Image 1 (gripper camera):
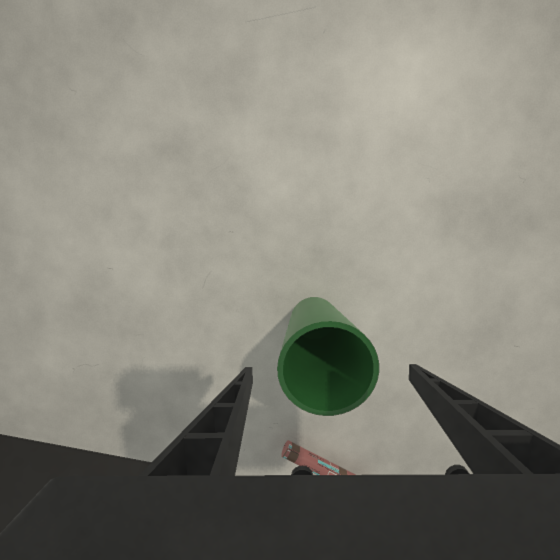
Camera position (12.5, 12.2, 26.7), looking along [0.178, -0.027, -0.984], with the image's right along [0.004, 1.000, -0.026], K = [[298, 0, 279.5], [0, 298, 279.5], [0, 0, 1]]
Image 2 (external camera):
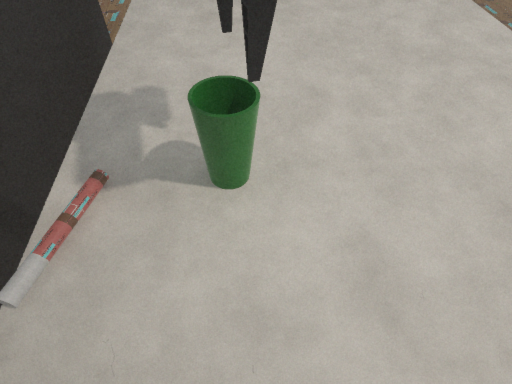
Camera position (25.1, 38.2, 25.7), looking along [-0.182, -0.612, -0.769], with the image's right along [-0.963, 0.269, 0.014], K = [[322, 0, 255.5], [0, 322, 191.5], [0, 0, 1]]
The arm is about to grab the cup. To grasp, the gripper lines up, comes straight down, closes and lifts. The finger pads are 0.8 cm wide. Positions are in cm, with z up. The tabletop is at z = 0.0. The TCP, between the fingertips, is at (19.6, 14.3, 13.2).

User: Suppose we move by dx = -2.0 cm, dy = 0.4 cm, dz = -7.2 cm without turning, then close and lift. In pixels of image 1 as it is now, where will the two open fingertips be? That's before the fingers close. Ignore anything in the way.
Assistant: (269, 299) and (376, 296)

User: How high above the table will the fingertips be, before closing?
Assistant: 6.0 cm

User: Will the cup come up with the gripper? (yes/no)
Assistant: no

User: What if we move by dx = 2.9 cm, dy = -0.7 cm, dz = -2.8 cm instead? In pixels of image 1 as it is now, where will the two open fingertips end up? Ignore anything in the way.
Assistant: (247, 396) and (374, 395)

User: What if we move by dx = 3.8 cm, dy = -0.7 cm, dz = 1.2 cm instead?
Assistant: (236, 459) and (397, 458)

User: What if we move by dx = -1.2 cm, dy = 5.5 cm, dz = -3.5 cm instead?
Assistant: (351, 328) and (481, 325)

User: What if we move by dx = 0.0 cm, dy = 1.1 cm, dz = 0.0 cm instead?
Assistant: (274, 374) and (431, 372)

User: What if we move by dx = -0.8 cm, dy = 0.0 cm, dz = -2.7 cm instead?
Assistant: (257, 338) and (390, 336)

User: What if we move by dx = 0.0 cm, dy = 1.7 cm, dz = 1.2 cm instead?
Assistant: (286, 387) and (456, 384)

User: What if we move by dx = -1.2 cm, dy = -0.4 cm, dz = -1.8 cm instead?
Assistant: (248, 337) and (389, 334)

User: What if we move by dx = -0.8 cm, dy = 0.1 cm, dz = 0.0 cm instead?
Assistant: (253, 358) and (411, 355)
